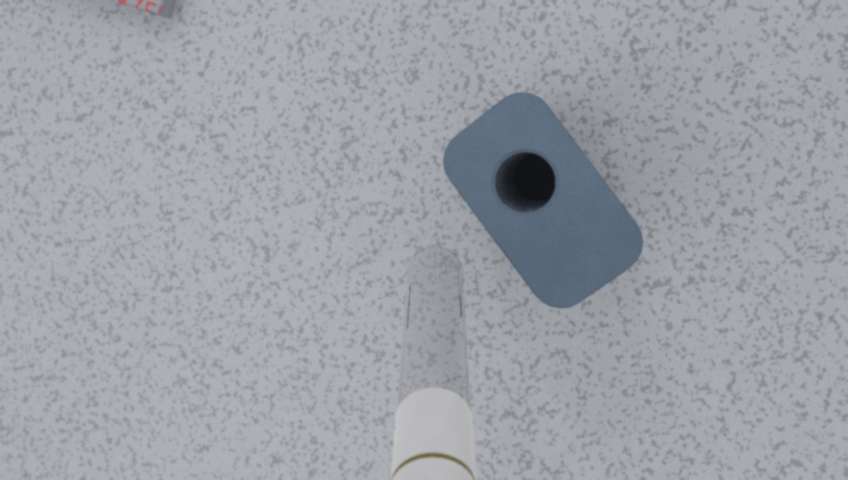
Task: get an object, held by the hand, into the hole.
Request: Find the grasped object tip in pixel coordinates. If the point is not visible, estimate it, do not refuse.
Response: (435, 269)

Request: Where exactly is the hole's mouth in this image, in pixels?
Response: (524, 182)

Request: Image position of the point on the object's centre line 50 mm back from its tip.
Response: (433, 425)

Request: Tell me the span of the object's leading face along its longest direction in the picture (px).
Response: 49 px

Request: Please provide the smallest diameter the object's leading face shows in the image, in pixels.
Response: 43 px

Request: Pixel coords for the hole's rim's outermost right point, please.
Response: (555, 182)

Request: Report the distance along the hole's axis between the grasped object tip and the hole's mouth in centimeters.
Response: Unclear from nearly end-on: roughly 0.00 to 1.00 cm. A look from the side would settle it.

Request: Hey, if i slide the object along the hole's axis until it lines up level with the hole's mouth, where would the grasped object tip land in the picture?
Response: (436, 267)

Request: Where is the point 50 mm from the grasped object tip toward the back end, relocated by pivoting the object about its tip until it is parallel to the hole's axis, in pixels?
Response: (369, 317)

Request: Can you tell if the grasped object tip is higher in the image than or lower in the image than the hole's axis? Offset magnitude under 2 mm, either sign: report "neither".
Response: lower

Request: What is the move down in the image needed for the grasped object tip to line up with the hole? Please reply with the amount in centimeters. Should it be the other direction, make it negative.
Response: -1.77

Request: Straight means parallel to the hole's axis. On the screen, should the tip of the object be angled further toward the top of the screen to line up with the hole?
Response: No

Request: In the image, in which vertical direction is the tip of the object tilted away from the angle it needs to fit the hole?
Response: Up

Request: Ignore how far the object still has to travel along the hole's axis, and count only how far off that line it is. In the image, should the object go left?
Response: No

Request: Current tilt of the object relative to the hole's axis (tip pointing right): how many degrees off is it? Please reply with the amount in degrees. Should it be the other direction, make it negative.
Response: -10

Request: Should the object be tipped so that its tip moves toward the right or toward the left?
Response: Its tip should move toward the right.
